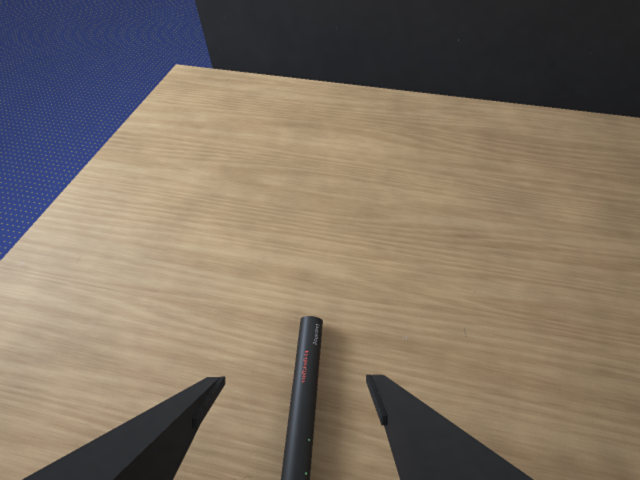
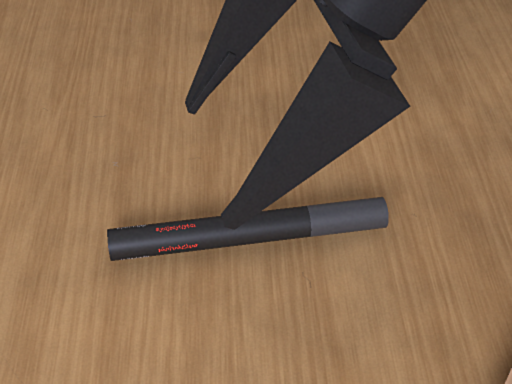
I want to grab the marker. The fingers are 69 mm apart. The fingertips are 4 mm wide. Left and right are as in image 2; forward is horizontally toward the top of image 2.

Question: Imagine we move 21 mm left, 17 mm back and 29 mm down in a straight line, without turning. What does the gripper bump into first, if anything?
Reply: Nothing
